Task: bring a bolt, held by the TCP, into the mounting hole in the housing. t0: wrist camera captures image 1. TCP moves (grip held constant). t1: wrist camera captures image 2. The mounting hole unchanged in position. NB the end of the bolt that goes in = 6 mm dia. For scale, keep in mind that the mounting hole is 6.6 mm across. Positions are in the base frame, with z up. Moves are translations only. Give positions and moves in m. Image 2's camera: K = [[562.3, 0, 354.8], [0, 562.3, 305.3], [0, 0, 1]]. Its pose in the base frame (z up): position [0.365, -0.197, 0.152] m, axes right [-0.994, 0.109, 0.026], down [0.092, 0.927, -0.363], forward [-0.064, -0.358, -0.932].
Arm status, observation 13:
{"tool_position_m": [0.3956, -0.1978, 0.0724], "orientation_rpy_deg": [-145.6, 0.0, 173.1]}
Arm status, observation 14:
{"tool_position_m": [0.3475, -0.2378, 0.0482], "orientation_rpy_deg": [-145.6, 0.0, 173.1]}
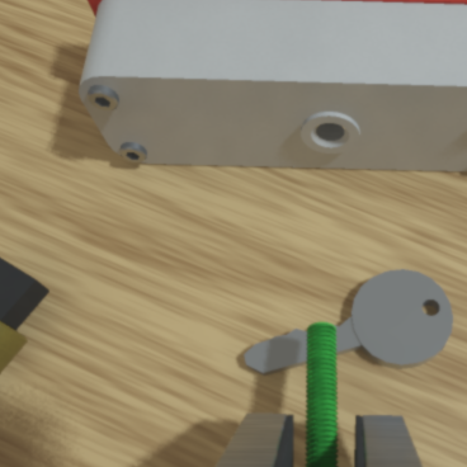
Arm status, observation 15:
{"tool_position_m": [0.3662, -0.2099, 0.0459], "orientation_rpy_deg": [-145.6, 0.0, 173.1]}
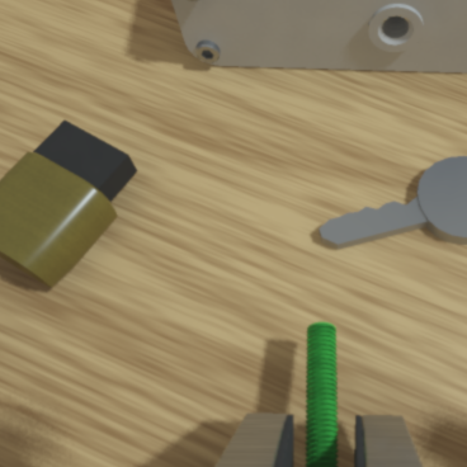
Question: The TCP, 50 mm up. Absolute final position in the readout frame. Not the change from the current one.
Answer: [0.3662, -0.2099, 0.0959]
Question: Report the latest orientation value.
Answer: [-145.6, 0.0, 173.1]
